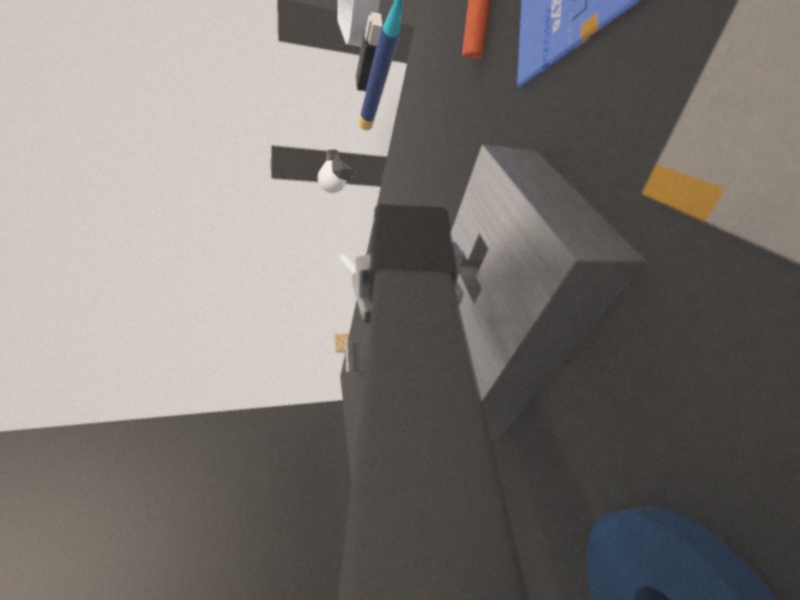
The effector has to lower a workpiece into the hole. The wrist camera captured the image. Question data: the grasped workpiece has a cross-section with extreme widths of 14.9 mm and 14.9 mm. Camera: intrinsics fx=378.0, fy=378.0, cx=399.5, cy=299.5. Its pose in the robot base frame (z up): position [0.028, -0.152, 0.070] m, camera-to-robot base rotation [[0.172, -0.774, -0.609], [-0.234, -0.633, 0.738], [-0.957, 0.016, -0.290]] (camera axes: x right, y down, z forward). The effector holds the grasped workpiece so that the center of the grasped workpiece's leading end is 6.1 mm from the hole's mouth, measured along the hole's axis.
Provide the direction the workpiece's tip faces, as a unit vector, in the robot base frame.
[0.15, 0.08, -0.99]
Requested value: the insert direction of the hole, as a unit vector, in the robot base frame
[0.00, 0.00, -1.00]
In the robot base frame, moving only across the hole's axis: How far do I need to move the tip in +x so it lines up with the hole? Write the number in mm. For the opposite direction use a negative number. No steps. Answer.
0.3
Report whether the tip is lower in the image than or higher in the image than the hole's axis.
Lower
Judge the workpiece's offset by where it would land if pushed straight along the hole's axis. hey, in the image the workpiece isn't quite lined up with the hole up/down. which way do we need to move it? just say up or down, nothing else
up
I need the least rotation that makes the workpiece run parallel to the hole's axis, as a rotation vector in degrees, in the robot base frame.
[-4, 8, 0]
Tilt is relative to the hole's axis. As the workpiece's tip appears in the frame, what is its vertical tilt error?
Tip tilted up
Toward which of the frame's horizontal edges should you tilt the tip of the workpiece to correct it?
Toward the bottom edge
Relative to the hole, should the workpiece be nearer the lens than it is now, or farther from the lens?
Farther
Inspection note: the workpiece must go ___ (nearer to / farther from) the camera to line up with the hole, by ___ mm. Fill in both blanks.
Farther from, 1.3 mm
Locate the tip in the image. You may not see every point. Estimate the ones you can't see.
(456, 267)
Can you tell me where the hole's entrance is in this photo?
(473, 263)
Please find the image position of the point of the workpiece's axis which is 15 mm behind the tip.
(405, 276)
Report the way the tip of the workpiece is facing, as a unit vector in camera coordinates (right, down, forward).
[0.95, -0.18, 0.25]
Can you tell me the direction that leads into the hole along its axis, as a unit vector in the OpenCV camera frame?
[0.96, -0.02, 0.29]
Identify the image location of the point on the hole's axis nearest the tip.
(454, 263)
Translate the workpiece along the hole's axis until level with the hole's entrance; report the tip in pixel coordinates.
(475, 268)
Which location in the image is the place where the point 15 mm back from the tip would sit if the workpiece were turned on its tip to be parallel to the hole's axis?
(405, 267)
